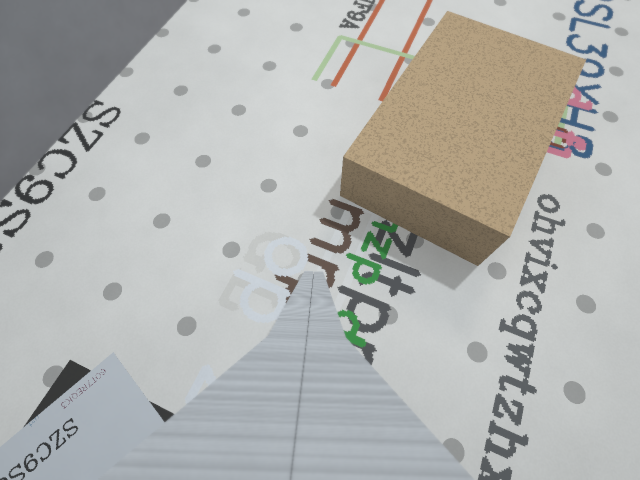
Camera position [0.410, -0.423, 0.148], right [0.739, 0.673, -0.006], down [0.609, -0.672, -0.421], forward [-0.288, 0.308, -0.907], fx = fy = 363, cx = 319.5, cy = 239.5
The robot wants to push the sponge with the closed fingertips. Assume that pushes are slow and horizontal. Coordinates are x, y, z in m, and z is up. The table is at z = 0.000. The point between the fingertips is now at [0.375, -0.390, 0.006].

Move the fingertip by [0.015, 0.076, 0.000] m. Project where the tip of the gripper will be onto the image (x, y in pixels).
[449, 184]

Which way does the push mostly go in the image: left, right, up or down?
right

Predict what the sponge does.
It slides, and turns counterclockwise by about 10° (seen from above).
